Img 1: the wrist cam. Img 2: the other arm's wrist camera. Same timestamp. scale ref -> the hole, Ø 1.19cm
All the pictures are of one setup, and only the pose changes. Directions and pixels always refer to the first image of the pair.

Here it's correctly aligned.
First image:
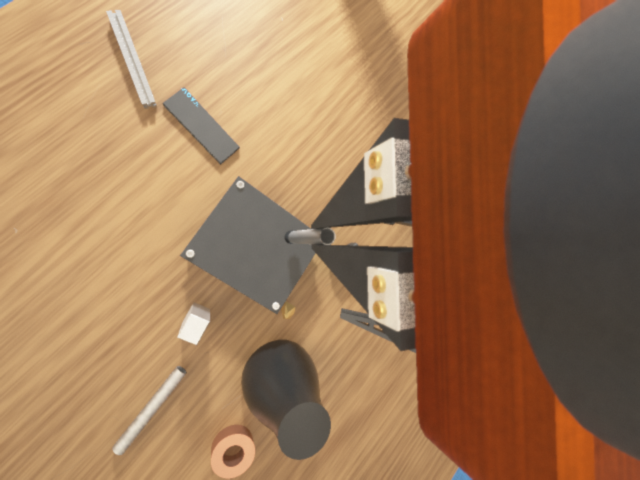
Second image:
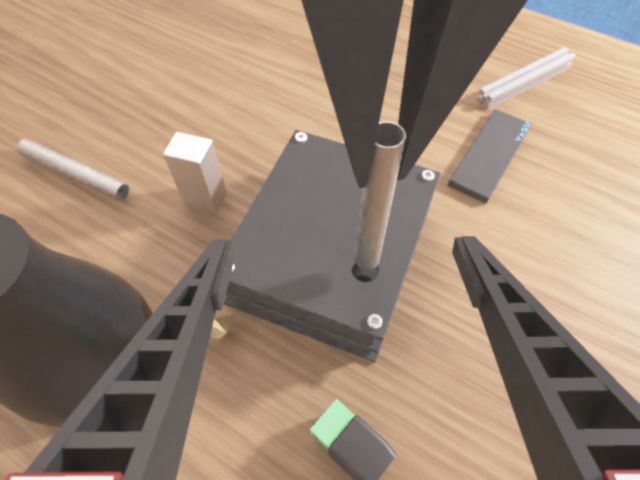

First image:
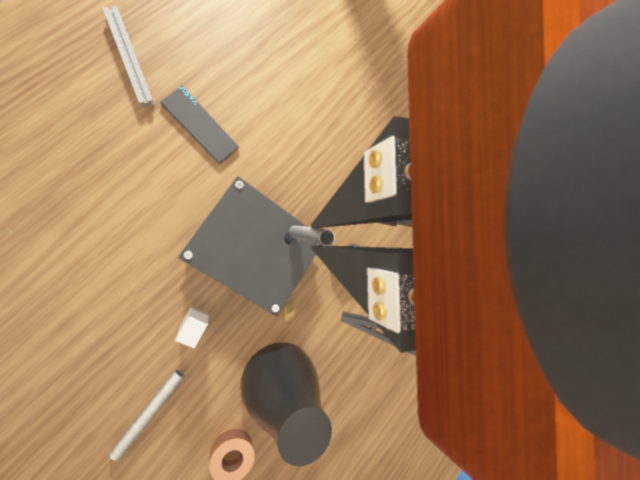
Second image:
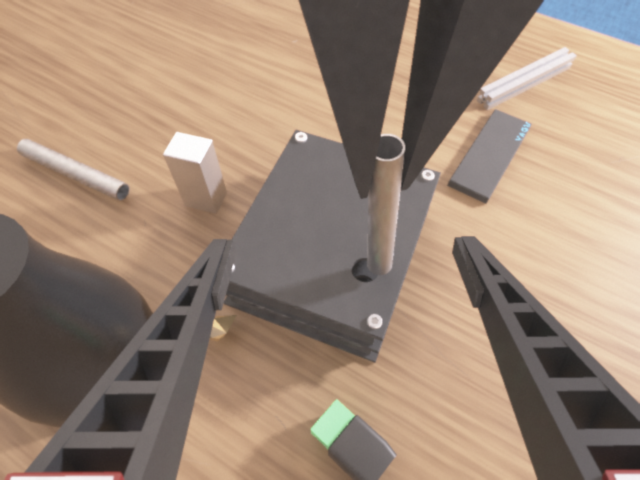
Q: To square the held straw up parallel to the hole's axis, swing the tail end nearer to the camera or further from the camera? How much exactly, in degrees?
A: Further, 1 degree

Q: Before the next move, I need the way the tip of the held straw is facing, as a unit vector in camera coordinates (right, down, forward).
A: [-0.32, -0.06, 0.95]

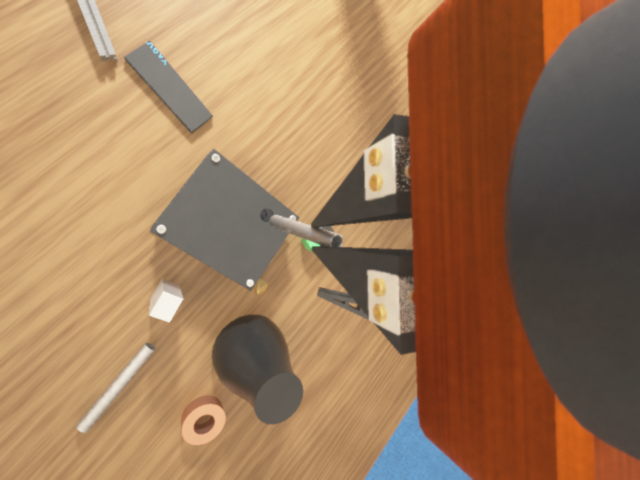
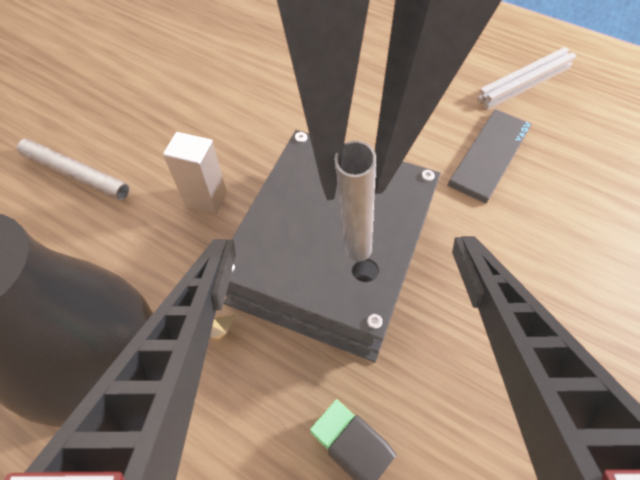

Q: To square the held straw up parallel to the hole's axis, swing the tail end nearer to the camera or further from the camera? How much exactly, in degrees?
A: Nearer, 11 degrees

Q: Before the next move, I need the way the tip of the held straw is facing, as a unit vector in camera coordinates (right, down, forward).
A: [-0.61, -0.21, 0.76]

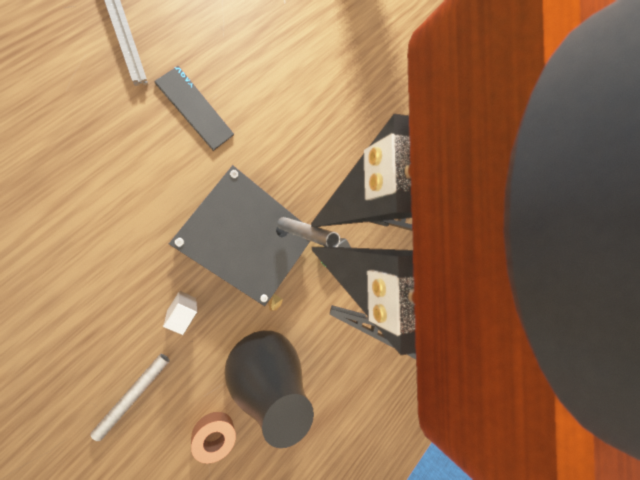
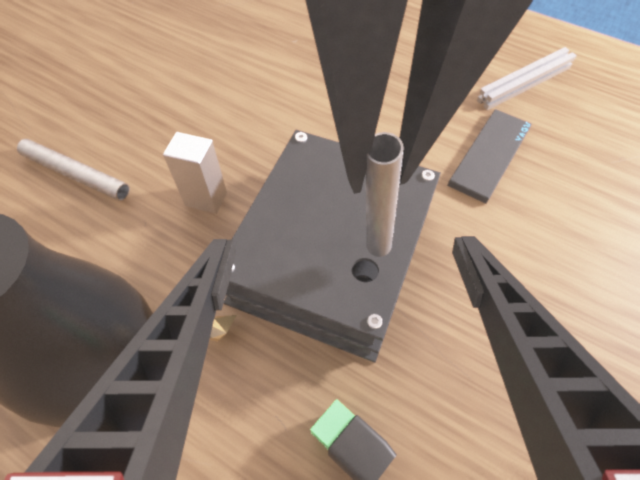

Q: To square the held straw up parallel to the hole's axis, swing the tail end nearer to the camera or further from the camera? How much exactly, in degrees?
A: Nearer, 8 degrees

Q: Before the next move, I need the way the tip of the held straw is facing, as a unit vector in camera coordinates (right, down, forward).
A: [-0.50, -0.18, 0.85]
